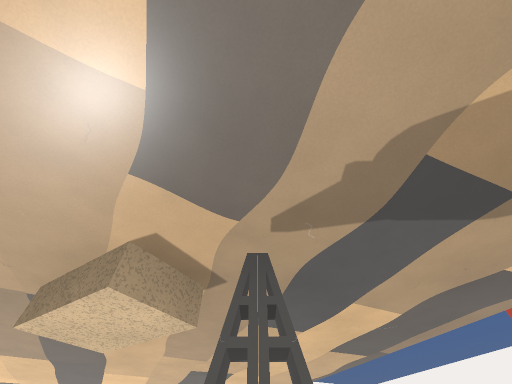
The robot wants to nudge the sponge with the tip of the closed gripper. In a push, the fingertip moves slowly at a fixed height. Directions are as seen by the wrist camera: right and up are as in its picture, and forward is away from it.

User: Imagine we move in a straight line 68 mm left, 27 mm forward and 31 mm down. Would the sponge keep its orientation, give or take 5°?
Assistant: Yes
